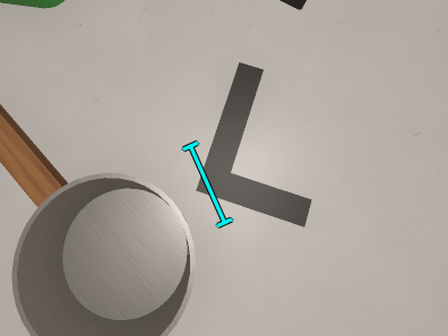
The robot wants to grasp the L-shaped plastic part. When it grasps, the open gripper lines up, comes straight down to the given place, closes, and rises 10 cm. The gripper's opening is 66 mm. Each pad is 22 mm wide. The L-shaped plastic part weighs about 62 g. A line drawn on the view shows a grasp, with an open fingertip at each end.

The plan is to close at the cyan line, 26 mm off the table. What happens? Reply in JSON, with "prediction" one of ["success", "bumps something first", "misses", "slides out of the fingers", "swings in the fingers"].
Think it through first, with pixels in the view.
Open fingertips: [190, 146] and [224, 222]
Way in: clear.
Between the pads: nothing. They close 10 mm short of it.
Answer: {"prediction": "misses"}
